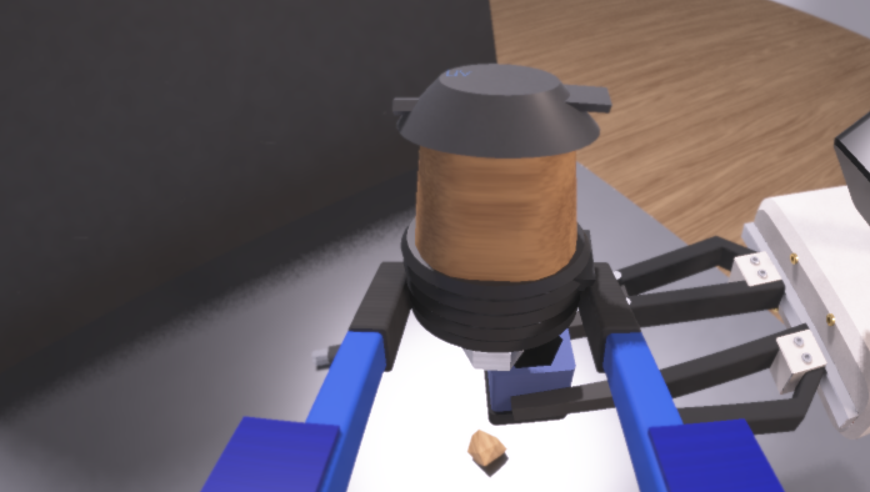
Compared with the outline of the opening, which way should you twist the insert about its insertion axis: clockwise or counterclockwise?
Twist it counterclockwise.

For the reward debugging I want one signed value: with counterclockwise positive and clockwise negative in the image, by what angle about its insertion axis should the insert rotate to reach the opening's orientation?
7°

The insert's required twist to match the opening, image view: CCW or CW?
CCW

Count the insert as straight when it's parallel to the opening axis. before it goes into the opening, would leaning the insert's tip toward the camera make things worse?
no

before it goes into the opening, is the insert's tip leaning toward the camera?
no

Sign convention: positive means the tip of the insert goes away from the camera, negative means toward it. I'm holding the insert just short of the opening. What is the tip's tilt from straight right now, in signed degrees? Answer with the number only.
2

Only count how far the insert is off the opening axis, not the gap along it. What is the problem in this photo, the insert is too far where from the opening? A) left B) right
A

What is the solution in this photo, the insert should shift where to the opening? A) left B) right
B

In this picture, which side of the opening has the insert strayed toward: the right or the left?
It has strayed toward the left.

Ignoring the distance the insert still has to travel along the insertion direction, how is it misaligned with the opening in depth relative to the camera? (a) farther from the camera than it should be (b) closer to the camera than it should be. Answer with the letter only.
b

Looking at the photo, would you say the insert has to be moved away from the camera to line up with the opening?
Yes

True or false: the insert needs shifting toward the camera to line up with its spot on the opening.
False
